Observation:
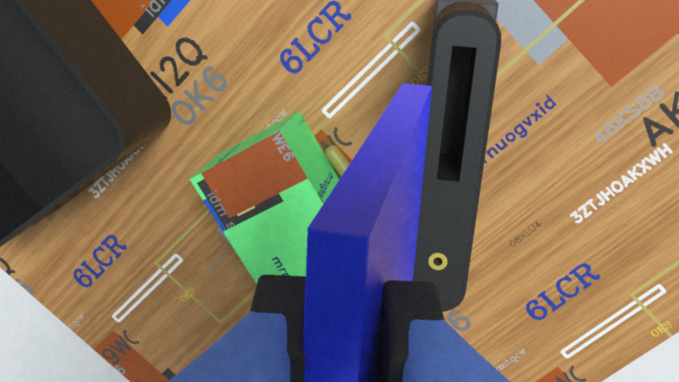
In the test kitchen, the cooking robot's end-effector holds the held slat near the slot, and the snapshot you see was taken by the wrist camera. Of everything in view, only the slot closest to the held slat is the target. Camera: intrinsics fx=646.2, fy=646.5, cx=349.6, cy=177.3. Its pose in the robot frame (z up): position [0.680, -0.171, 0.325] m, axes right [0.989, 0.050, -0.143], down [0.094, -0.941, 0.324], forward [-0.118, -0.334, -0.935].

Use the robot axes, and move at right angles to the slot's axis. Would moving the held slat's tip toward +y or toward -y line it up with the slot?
-y
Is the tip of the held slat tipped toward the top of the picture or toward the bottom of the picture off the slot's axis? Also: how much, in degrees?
down, 1 degree
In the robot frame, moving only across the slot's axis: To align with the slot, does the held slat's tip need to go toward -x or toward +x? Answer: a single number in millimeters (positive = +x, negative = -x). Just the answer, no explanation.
13
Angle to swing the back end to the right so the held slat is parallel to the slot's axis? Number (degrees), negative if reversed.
3
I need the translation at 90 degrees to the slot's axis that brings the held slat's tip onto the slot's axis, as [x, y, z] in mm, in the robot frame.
[12.9, -3.0, 0.0]
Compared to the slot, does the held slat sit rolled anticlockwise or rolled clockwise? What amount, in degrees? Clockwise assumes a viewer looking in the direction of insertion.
anticlockwise, 1 degree
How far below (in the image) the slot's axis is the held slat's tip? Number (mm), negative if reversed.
-4
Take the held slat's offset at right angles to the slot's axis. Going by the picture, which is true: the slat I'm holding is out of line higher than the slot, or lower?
higher
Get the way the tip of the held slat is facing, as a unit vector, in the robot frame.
[0.05, -0.01, -1.00]
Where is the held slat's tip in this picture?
(408, 184)
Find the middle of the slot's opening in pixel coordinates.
(456, 116)
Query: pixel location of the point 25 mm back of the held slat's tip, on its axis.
(395, 222)
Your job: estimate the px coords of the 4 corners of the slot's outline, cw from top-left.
(452, 45), (477, 47), (459, 182), (436, 179)
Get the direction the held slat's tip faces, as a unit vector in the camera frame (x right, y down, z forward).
[0.19, -0.31, 0.93]
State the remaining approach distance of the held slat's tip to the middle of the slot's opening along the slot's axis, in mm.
Hard to tell from nearly end-on: about 85 to 110 mm. A look from the side would settle it.
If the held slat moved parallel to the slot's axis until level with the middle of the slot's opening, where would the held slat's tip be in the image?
(422, 105)
